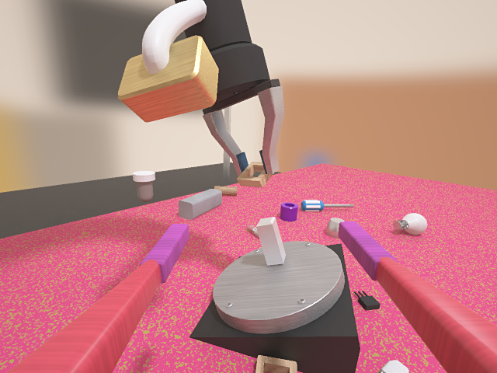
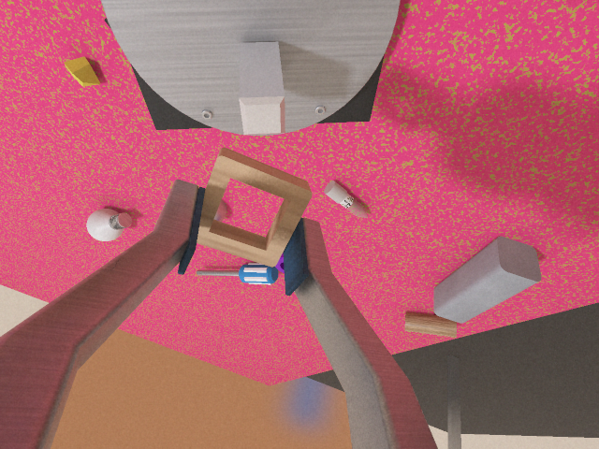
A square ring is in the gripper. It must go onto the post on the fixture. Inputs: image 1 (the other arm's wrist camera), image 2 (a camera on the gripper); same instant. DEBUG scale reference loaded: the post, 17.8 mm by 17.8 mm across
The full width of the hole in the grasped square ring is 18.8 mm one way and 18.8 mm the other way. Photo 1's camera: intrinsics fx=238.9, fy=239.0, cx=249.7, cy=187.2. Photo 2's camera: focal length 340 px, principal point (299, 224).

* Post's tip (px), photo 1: (265, 220)
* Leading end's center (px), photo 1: (258, 177)
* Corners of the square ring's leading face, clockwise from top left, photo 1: (254, 168), (277, 169), (262, 188), (239, 185)
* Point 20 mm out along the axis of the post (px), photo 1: (260, 202)
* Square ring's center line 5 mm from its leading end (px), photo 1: (256, 173)
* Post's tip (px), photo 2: (263, 119)
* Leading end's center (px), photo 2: (249, 204)
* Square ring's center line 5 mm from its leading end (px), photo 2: (249, 211)
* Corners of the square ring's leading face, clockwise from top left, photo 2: (221, 145), (310, 181), (273, 253), (191, 226)
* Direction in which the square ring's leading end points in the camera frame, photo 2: [-0.11, -0.48, 0.87]
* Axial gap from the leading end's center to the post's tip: 46 mm
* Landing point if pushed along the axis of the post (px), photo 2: (249, 117)
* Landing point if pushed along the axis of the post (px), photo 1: (270, 219)
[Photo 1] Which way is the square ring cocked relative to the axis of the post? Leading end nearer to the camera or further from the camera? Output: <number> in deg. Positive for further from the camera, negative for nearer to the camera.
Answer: 23
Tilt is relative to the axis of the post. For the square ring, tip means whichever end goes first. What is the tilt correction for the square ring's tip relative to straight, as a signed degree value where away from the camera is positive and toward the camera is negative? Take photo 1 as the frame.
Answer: -23°
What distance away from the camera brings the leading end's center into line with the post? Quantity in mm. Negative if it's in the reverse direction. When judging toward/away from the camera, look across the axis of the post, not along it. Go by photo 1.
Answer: 3
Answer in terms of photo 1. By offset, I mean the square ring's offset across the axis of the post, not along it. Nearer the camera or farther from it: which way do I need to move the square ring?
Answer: Farther from it.
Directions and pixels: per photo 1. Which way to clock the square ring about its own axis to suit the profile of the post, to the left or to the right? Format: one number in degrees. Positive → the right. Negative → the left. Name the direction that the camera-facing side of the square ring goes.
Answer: 27
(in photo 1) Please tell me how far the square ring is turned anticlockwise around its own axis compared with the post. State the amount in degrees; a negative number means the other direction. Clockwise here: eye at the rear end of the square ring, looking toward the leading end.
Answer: -27
